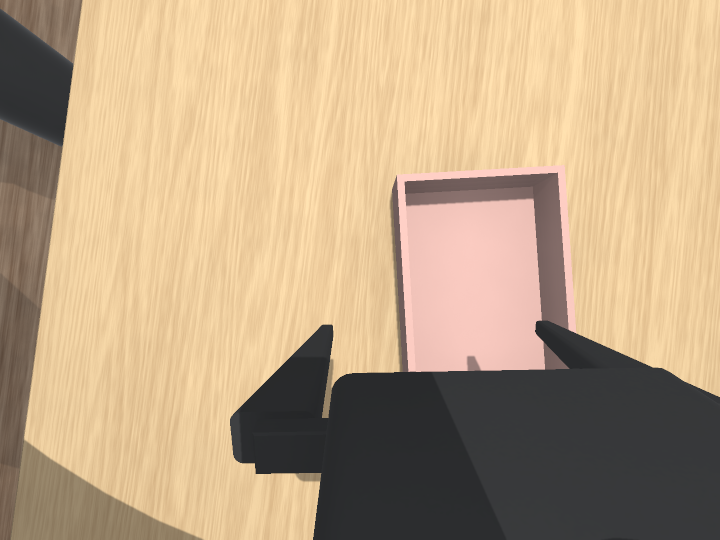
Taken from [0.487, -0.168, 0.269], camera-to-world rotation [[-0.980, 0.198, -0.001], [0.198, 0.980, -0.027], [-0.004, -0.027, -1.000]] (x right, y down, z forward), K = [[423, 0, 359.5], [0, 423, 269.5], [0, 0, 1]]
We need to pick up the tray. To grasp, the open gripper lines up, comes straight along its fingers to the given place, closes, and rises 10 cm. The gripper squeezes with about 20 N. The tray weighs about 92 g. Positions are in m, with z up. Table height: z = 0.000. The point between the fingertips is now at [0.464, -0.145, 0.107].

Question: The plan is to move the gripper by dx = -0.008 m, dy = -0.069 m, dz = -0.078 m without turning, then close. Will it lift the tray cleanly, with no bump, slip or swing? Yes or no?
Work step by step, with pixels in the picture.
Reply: Open fingertips: [332, 193] and [467, 191]
Their height above the table: 0.029 m
Way in: clear.
The fingers overlap it by 0.009 m from their tips.
Width at the pads: 0.003 m
Once gripped, the pads press on it head-on.
Weight: about 92 g
Center of mass: [476, 298]
The pads can hold that.
Answer: Yes

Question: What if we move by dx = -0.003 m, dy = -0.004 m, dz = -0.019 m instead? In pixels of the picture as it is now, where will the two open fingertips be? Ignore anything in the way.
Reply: [340, 314] and [521, 311]

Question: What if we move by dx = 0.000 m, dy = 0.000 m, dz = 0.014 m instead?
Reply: [330, 335] and [552, 331]
